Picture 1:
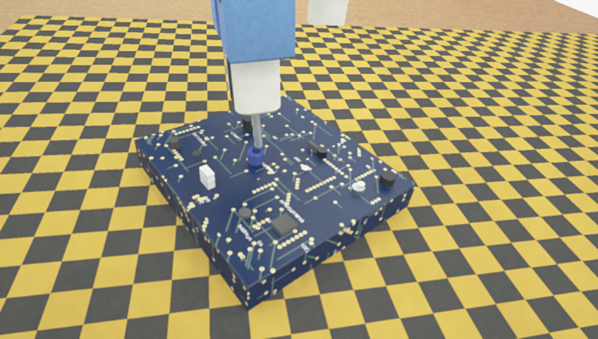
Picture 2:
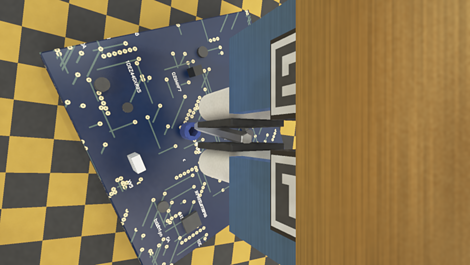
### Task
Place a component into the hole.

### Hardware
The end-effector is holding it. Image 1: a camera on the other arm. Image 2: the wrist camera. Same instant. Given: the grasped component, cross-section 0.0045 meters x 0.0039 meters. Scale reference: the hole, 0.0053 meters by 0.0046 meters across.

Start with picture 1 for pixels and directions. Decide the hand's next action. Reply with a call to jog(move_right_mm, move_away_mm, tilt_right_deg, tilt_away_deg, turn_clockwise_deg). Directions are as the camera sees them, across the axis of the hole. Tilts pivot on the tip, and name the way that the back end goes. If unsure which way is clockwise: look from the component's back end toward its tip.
jog(-1.3, -3.1, 6, 4, -23)
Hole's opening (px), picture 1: (256, 150)
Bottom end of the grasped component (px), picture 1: (258, 146)
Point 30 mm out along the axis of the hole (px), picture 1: (257, 99)
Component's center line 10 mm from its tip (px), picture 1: (257, 131)
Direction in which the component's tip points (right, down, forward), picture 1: [0.01, 0.72, 0.69]
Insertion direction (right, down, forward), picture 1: [-0.09, 0.77, 0.63]
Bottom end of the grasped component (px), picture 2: (197, 126)
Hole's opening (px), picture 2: (193, 131)
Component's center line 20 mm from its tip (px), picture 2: (212, 130)
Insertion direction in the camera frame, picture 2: [-0.55, -0.07, 0.83]
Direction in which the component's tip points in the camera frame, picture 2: [-0.44, -0.12, 0.89]
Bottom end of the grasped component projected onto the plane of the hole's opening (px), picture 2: (197, 126)
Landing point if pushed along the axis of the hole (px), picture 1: (258, 147)
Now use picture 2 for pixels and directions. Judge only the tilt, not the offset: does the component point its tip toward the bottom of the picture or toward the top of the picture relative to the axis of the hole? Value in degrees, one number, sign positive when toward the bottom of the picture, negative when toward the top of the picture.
-3
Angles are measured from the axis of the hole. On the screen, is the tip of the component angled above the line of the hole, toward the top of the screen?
Yes
